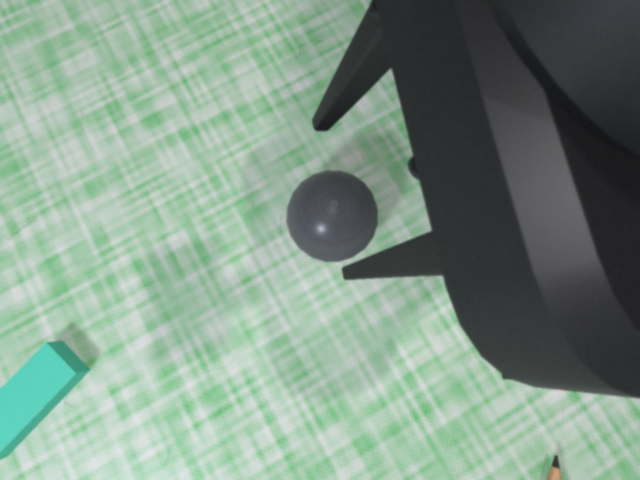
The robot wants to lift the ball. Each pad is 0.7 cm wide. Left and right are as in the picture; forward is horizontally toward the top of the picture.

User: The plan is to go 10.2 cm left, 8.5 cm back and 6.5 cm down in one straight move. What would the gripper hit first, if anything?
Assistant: The table
